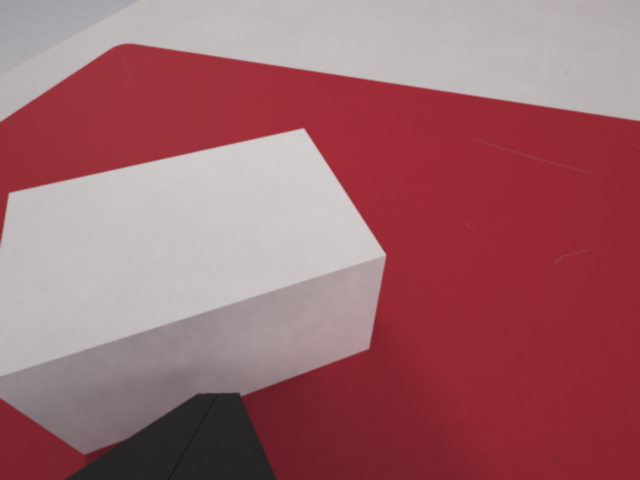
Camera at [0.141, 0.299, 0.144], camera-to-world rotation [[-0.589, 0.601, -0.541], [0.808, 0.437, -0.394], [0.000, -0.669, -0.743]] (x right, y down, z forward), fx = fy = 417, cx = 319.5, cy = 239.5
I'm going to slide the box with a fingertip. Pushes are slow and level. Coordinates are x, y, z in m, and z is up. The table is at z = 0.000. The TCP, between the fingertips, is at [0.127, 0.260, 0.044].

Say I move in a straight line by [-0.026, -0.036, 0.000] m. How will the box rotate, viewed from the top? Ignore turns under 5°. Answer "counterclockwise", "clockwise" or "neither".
neither

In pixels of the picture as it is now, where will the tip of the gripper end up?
[199, 274]

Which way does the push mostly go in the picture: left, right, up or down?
up

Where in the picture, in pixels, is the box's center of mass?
[203, 277]

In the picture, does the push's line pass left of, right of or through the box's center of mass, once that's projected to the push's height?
Through it
